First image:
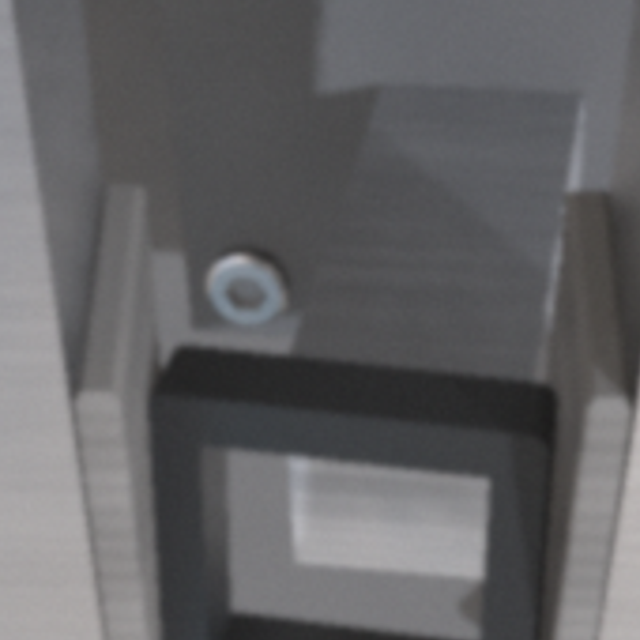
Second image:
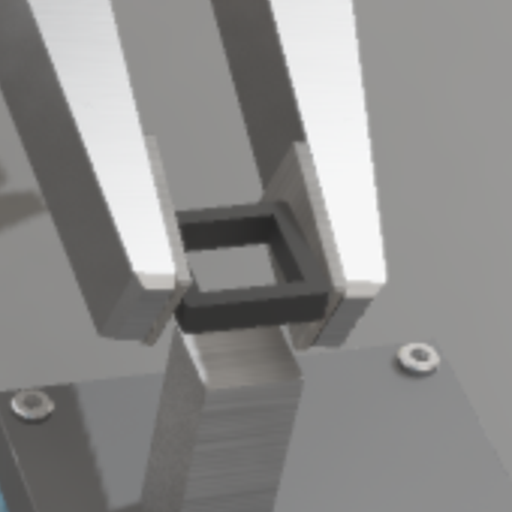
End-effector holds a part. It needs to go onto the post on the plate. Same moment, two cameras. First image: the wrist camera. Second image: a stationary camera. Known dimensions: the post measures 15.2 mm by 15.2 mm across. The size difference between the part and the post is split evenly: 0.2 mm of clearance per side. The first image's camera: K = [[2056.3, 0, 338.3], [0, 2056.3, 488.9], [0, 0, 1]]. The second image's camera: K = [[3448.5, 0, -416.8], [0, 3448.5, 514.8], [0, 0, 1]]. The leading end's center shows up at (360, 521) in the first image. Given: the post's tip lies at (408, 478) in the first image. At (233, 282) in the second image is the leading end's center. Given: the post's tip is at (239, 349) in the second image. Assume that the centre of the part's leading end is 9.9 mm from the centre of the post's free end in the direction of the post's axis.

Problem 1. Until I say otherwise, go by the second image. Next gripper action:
Swing the part's rear end 2° to the right and 2° nearer to the camera, pivoting on its leading end. Move the part 3.0 mm to the right and 3.3 mm nearer to the camera. Then guide it straight on.
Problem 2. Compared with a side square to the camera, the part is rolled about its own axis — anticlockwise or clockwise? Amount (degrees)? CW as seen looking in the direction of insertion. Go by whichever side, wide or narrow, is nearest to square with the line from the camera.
anticlockwise, 22°
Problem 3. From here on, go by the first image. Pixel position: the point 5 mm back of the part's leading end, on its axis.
(344, 572)
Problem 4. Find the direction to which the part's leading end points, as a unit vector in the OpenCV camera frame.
[0.19, -0.56, 0.80]
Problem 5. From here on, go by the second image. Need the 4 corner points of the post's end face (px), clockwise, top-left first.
(175, 321), (271, 309), (304, 378), (206, 390)
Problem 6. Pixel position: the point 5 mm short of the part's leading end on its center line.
(237, 255)
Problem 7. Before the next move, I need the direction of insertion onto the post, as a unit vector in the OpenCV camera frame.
[-0.02, 0.69, 0.72]
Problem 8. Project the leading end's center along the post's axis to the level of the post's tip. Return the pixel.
(222, 331)
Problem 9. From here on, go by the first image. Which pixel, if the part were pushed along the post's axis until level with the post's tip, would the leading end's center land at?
(387, 421)
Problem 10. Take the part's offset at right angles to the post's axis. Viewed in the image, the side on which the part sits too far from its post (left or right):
Left
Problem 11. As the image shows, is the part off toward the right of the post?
No
